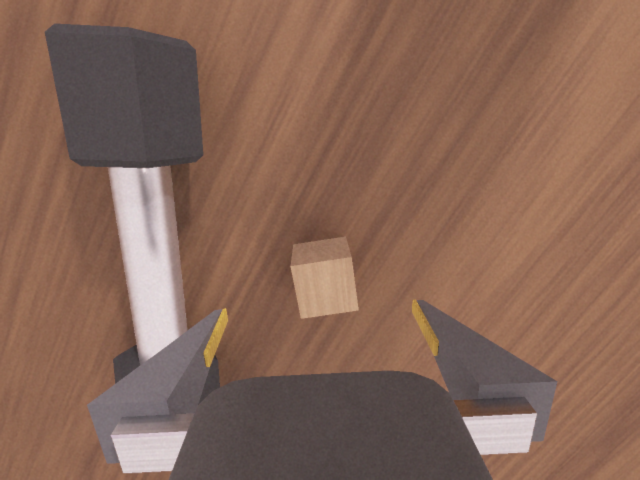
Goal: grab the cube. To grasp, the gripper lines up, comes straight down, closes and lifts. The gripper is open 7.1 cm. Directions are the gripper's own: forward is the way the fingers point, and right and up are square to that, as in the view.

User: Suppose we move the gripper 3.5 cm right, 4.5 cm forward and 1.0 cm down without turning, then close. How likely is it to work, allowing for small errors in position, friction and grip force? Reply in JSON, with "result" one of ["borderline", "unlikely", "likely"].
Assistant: {"result": "unlikely"}

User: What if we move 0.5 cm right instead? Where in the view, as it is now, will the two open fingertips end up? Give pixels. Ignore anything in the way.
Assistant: (240, 313) and (424, 304)

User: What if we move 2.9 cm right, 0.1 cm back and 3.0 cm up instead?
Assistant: (298, 238) and (499, 229)

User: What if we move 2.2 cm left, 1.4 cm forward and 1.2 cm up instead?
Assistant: (177, 272) and (351, 264)

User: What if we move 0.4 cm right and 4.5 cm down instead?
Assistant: (249, 405) and (414, 397)
